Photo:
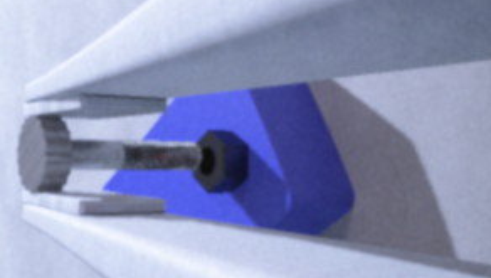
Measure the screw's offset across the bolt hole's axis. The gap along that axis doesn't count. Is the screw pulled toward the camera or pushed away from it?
pulled

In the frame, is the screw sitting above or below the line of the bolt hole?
Above
